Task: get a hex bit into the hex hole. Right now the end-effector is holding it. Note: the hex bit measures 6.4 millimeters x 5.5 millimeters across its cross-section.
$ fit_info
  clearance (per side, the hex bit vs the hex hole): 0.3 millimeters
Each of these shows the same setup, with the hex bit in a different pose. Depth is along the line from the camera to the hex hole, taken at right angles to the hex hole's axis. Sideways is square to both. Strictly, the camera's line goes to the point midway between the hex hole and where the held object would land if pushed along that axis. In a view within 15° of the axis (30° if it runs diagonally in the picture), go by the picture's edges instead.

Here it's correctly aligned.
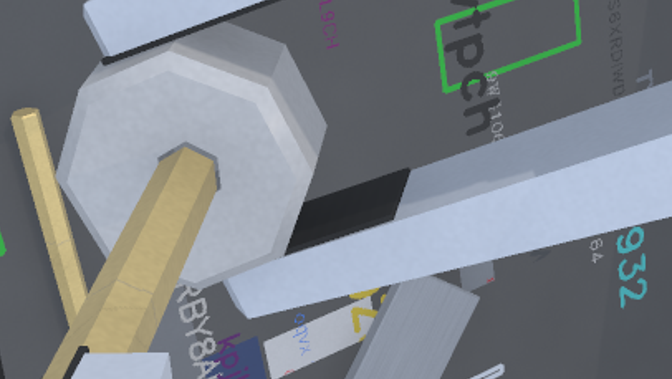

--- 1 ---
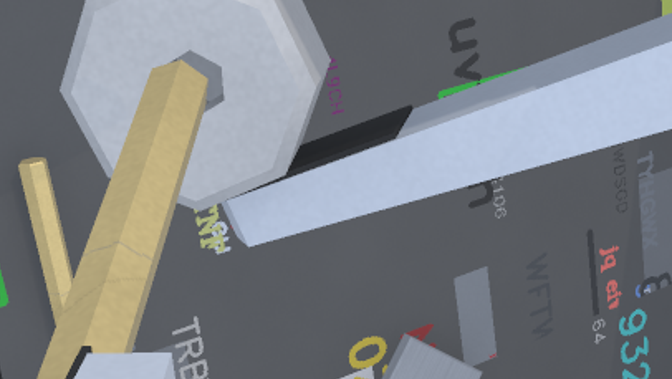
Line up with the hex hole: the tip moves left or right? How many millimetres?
0.0 mm

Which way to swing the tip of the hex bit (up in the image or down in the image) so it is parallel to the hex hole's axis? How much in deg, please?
Down, 18°
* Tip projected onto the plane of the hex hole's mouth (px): [191, 72]
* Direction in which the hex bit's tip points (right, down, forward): [-0.02, -0.64, 0.77]
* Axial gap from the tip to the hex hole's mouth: 6.3 mm

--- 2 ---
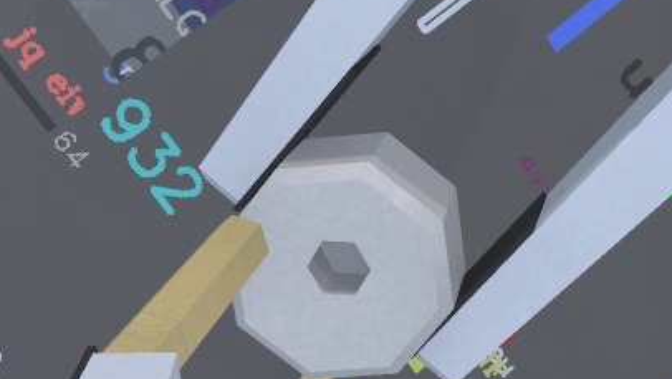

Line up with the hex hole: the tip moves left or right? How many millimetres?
Right, 9.1 mm

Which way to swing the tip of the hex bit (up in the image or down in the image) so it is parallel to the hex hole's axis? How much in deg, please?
0°
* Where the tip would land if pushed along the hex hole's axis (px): [254, 225]
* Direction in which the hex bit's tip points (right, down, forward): [0.05, -0.35, 0.94]
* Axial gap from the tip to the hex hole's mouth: 6.2 mm

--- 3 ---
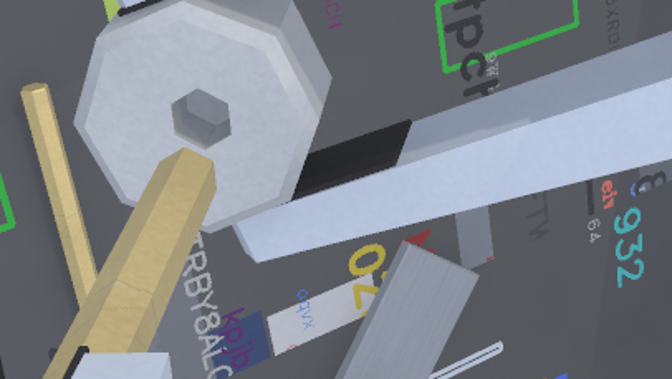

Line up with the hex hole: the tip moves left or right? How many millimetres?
Left, 1.4 mm

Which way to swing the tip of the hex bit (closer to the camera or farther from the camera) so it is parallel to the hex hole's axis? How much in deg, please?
0°
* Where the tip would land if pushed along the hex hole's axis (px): [205, 140]
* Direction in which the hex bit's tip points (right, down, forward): [-0.03, -0.48, 0.88]
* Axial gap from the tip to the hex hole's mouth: 9.8 mm

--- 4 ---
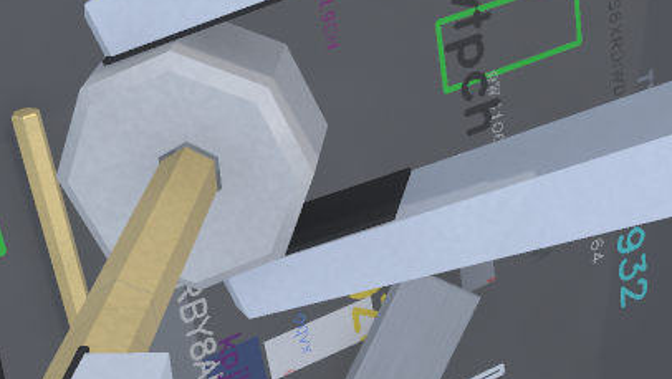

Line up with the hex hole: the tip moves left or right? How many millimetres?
0.0 mm

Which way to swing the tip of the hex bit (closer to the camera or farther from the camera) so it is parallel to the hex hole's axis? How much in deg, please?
0°
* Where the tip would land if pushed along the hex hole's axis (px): [190, 173]
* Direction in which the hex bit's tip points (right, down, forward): [-0.03, -0.48, 0.88]
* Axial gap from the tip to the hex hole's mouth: 0.2 mm

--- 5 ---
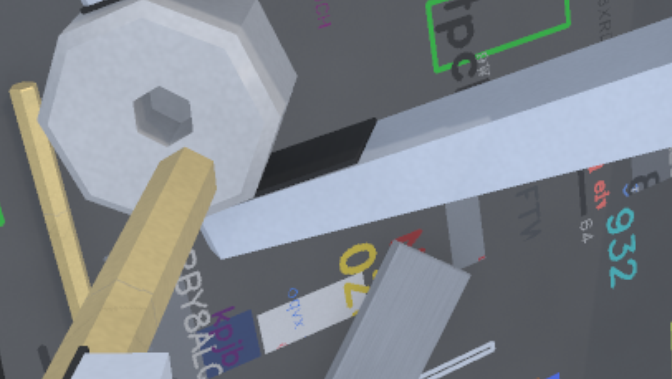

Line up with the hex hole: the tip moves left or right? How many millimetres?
Left, 5.2 mm
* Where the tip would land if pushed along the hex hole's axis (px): [208, 135]
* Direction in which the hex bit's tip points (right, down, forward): [-0.03, -0.48, 0.88]
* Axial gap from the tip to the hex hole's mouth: 11.2 mm

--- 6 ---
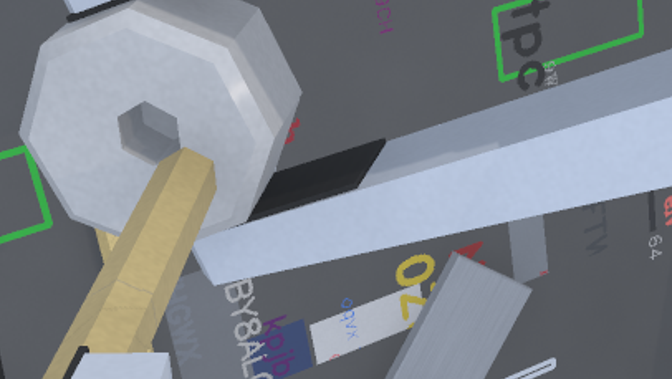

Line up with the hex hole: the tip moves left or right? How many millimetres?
Left, 3.8 mm

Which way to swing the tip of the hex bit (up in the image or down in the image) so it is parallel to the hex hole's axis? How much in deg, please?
0°
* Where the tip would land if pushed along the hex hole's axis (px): [190, 172]
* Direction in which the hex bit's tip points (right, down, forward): [-0.03, -0.48, 0.88]
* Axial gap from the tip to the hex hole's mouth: 0.3 mm

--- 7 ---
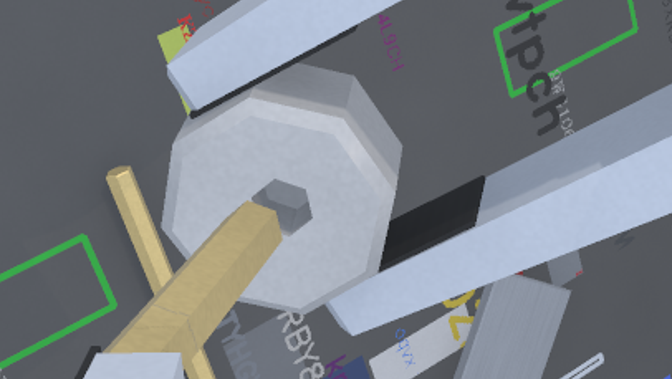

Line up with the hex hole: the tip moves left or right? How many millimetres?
Right, 2.0 mm

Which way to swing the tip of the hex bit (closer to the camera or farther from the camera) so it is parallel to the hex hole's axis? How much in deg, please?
Closer, 4°
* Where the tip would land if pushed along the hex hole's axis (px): [267, 193]
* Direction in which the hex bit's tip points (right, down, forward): [0.07, -0.38, 0.92]
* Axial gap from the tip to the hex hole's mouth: 9.2 mm
